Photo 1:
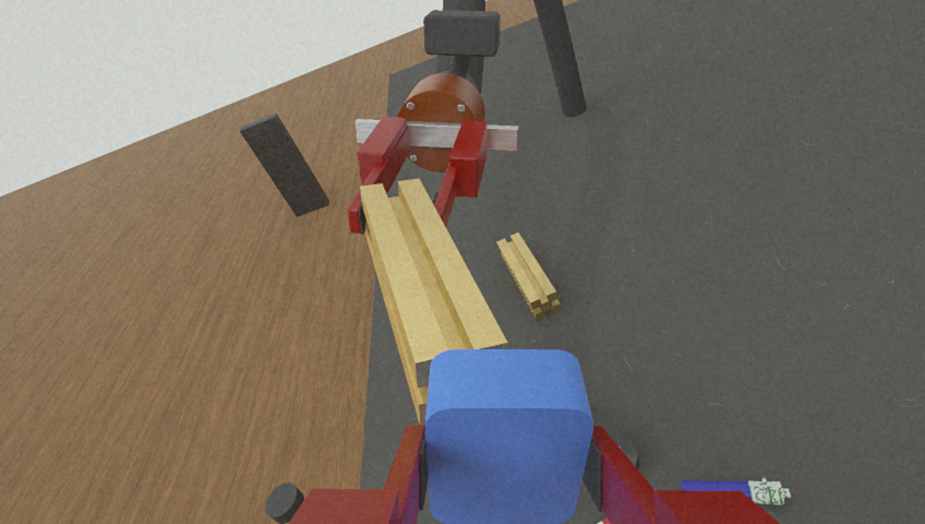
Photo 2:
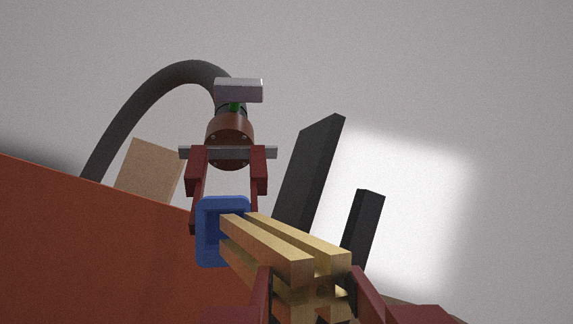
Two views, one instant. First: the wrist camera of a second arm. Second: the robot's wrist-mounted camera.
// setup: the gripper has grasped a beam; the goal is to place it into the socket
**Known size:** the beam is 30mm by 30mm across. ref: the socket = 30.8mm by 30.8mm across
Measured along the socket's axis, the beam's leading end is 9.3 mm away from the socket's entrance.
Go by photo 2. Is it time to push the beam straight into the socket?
Not yet. Swing the beam's rear end 17° left, pivoting on its tip. Shift the beam 12 mm left. Then guide it straight in.
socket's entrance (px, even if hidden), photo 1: (499, 408)
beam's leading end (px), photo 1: (462, 385)
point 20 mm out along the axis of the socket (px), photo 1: (496, 362)
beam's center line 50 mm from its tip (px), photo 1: (426, 295)
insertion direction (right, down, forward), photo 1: [0.00, 0.57, -0.82]
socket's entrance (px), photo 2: (224, 230)
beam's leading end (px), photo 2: (238, 232)
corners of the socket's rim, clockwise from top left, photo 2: (204, 211), (243, 210), (243, 249), (204, 250)
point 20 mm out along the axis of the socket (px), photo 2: (222, 236)
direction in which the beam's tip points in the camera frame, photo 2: [-0.43, 0.00, 0.90]
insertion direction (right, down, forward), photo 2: [-0.14, 0.01, 0.99]
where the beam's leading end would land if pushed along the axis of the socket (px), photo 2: (238, 230)
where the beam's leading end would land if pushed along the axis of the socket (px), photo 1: (462, 408)

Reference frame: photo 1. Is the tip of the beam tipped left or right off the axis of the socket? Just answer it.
right

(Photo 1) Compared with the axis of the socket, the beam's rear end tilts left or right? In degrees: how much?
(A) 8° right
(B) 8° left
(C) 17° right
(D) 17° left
D
